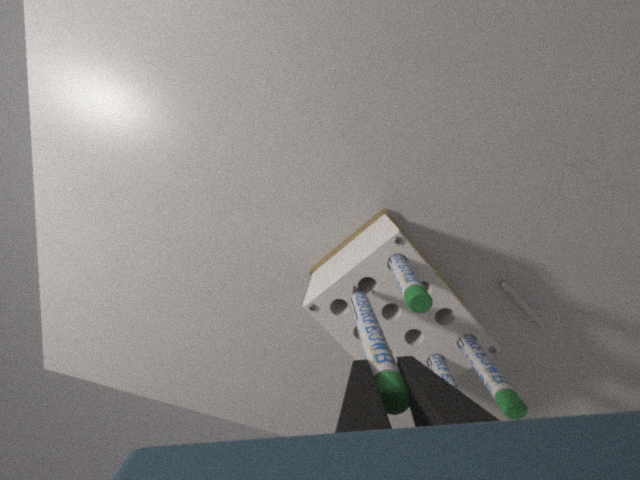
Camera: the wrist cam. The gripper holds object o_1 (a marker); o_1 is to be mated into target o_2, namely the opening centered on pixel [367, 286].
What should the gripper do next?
Tilt the marker's back end 6° left, pivoting on its leading end. Shift the marker 9.6 mm right and 1.9 mm farther from the camera. Then push it straight in.
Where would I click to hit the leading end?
[354, 286]
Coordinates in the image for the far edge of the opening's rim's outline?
[368, 294]
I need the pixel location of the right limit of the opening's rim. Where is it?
[377, 284]
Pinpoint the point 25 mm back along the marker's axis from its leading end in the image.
[359, 302]
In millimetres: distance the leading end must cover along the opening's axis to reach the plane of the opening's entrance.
2.1 mm
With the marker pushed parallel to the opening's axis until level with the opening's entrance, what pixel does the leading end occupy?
[354, 285]
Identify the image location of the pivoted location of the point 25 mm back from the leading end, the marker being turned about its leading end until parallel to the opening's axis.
[355, 302]
